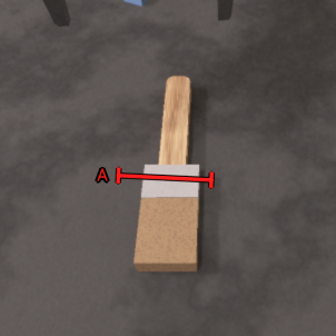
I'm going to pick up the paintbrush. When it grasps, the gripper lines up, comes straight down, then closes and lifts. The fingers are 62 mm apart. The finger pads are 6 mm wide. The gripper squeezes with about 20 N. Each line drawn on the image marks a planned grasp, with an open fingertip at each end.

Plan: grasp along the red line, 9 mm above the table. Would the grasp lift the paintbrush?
Yes
